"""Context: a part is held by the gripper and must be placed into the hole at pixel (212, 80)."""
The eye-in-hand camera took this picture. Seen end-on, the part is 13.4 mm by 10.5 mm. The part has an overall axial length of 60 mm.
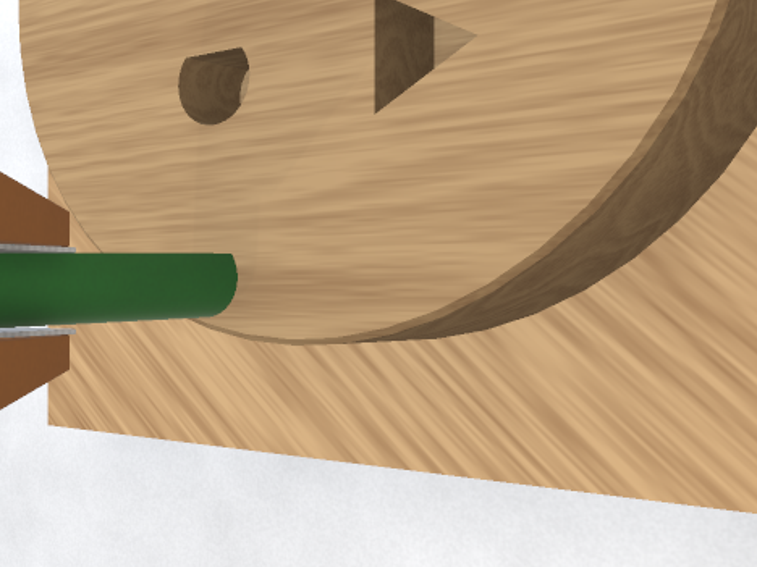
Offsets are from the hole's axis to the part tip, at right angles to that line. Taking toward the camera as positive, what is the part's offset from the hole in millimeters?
7.1 mm

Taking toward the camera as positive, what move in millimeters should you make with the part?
-7.1 mm

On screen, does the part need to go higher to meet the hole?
Yes
